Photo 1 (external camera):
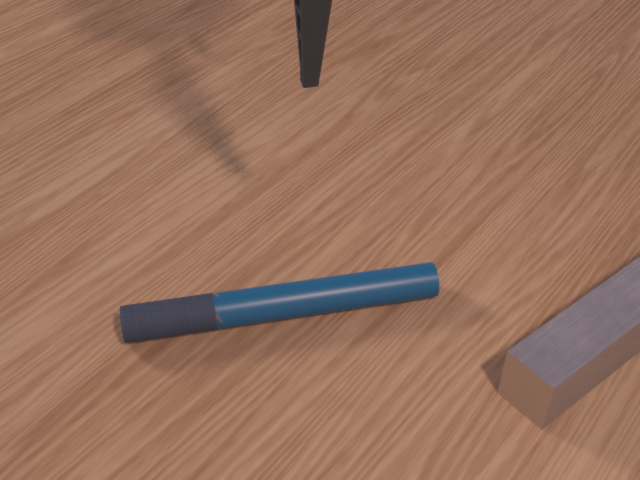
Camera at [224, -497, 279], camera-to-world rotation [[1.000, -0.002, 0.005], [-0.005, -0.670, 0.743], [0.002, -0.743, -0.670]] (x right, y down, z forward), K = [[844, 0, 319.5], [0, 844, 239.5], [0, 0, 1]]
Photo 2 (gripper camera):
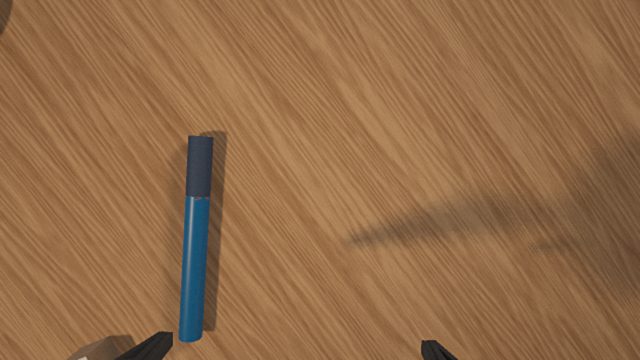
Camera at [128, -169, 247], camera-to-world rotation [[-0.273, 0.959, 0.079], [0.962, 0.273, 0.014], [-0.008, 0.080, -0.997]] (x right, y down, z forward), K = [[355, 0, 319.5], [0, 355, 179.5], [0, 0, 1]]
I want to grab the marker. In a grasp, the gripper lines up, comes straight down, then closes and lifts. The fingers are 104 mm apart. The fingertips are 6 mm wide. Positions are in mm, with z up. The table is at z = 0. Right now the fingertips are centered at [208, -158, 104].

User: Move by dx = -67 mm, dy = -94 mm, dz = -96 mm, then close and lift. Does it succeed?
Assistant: Yes

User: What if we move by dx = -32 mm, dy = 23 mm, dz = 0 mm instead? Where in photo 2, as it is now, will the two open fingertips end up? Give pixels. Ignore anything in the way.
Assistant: [246, 282] and [497, 290]
